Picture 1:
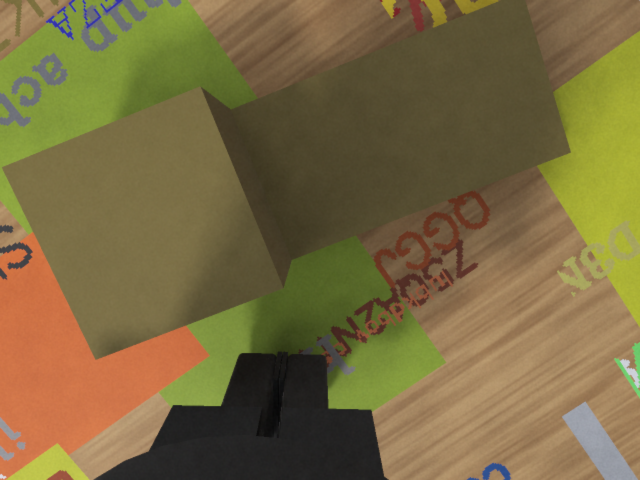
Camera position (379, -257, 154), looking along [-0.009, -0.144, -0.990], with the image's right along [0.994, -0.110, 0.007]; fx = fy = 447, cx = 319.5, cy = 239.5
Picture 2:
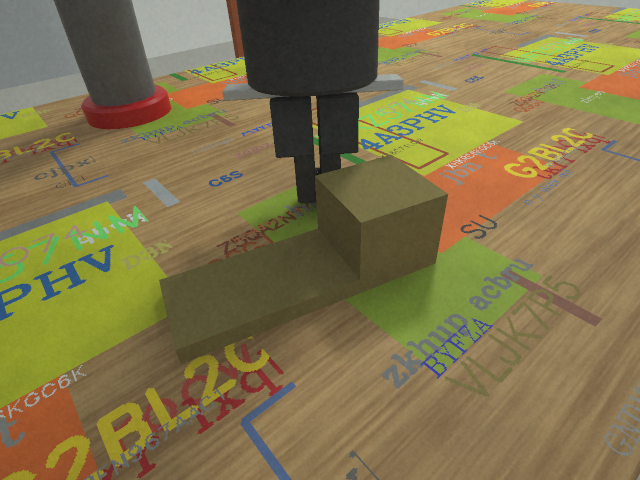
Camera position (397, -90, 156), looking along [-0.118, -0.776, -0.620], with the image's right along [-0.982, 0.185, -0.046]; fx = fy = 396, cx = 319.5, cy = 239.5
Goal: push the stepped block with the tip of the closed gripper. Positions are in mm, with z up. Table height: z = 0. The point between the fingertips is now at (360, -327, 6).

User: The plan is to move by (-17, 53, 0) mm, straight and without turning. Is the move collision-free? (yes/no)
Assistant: no

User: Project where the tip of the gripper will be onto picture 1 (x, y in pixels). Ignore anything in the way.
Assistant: (211, 236)

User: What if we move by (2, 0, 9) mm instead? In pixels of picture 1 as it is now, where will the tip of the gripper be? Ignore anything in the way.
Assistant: (287, 391)

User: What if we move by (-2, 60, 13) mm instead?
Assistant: (247, 215)

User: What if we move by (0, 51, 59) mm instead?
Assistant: (229, 277)
